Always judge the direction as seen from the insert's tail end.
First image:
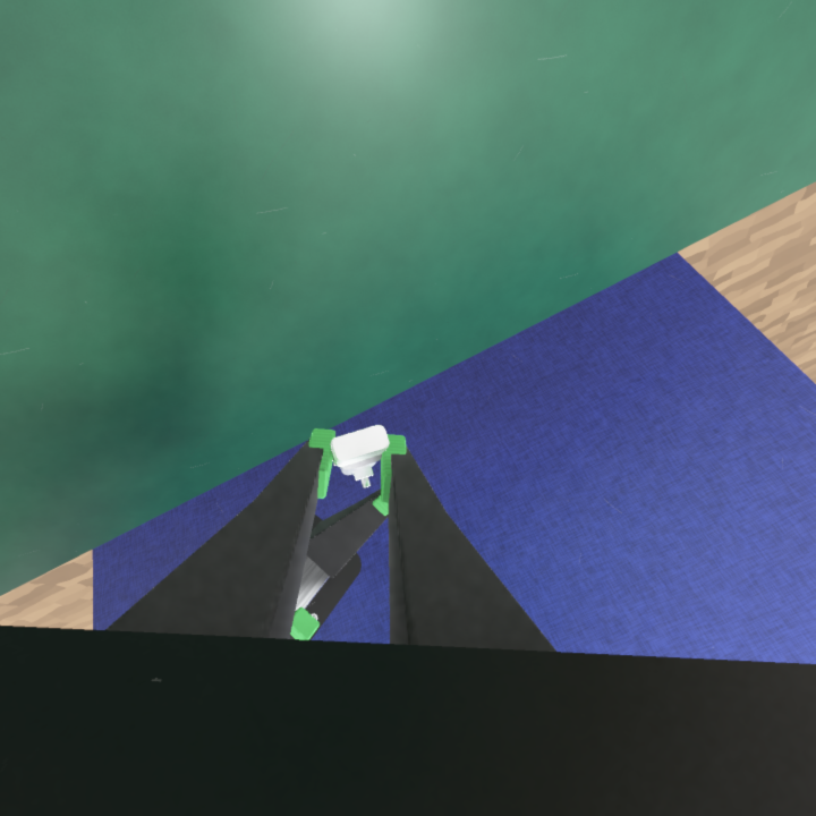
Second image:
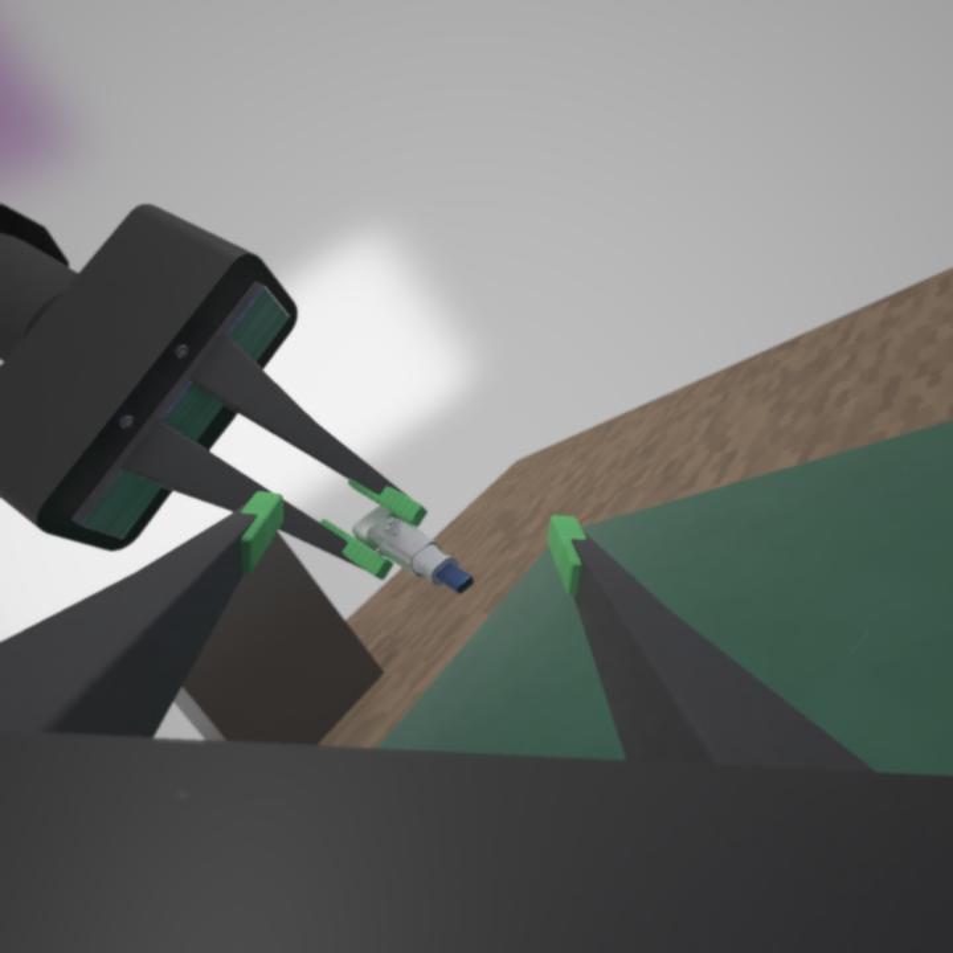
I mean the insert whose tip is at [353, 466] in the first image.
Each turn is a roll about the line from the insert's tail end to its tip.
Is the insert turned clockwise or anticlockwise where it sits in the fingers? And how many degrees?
Anticlockwise, 22°

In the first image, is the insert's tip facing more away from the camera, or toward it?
Away

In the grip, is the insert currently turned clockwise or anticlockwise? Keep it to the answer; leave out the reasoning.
Anticlockwise
